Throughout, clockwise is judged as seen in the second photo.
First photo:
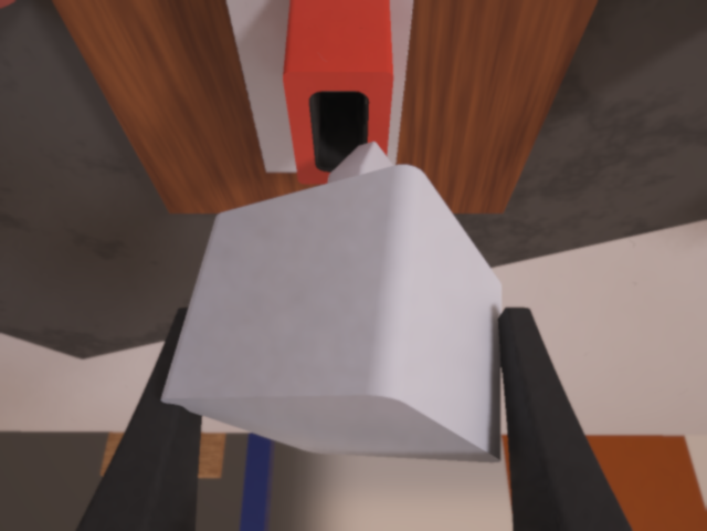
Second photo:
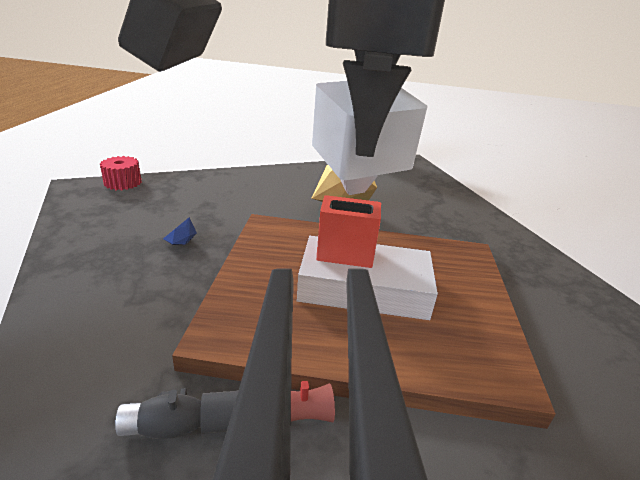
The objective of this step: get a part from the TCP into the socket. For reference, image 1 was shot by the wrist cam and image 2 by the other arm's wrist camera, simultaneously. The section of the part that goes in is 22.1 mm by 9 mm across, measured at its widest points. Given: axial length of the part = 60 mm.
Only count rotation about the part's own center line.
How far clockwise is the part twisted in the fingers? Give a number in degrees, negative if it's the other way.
-31
